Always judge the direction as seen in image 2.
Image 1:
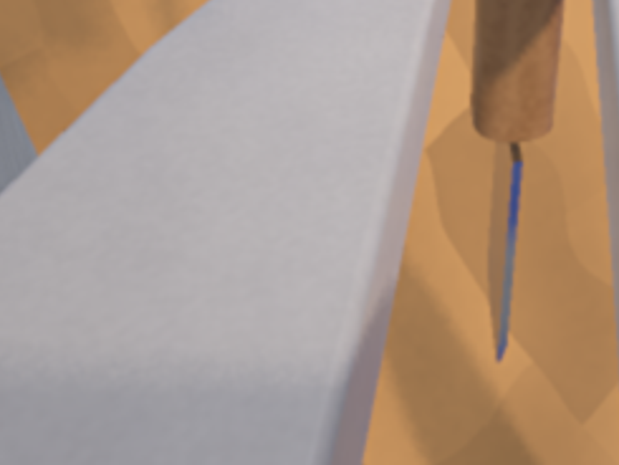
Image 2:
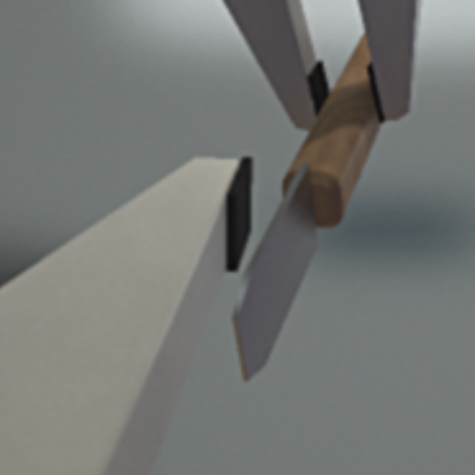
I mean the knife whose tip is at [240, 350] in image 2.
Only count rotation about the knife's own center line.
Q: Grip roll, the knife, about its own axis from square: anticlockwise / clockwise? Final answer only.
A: clockwise
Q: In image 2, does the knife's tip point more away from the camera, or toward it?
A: toward
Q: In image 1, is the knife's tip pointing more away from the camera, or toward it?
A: away
